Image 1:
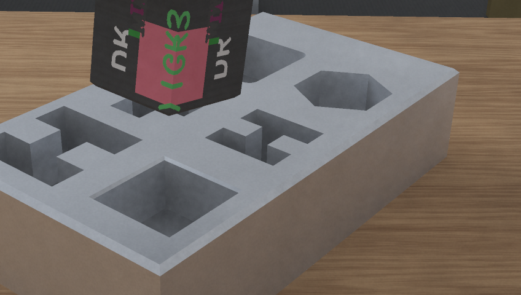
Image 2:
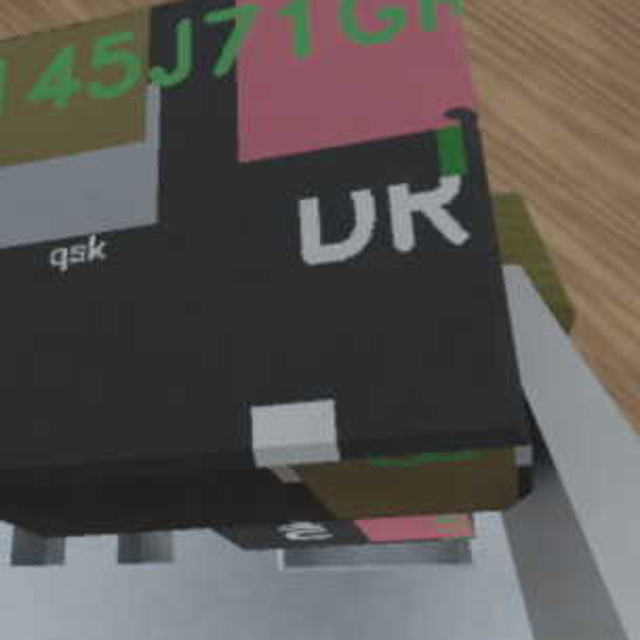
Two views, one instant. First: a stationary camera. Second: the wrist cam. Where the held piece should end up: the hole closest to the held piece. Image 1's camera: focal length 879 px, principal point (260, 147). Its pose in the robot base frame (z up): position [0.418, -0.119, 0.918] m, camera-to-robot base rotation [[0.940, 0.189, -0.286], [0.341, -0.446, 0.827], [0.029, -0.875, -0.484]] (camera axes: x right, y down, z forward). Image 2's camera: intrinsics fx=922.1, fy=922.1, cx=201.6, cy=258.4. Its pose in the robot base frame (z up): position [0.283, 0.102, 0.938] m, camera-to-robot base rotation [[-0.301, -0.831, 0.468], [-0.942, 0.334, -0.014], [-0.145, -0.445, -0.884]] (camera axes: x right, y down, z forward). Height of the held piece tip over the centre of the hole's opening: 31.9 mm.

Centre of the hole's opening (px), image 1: (166, 193)
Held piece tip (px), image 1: (166, 91)
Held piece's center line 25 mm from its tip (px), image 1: (174, 6)
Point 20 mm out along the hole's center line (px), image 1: (165, 135)
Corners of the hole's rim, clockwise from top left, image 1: (92, 196), (164, 157), (238, 190), (169, 234)
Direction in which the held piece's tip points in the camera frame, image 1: [-0.13, 0.92, 0.36]
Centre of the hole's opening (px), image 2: (369, 471)
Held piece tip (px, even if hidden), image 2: (350, 434)
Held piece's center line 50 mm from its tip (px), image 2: (260, 293)
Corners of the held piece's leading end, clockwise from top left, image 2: (251, 352), (440, 330), (465, 531), (256, 543)
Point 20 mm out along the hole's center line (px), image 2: (371, 439)
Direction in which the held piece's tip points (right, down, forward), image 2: [0.31, 0.43, 0.85]
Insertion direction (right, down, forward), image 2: [0.15, 0.44, 0.88]
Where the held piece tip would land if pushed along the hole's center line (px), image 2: (350, 486)
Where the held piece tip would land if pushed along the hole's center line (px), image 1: (168, 186)
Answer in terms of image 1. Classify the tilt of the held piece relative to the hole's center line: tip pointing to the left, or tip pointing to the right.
Left
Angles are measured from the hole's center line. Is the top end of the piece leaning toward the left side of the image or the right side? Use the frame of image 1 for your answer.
Right side
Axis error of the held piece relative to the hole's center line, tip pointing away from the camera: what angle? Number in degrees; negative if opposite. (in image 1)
-7
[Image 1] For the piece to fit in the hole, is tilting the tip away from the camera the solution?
Yes
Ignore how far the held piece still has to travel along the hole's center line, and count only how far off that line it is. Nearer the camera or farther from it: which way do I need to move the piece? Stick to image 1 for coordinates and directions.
Nearer the camera.
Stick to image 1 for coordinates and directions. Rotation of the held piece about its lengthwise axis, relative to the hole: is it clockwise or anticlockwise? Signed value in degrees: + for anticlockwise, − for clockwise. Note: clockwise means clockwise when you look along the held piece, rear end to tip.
0
